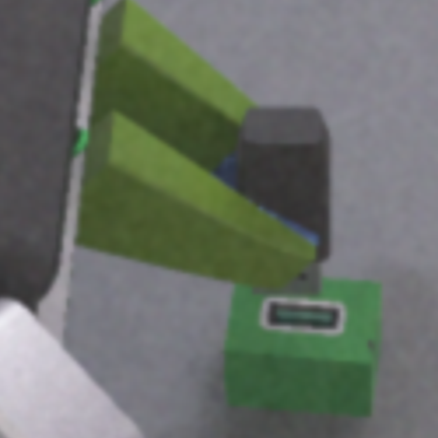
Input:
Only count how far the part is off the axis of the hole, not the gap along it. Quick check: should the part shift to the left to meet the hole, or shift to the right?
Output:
It should shift to the right.
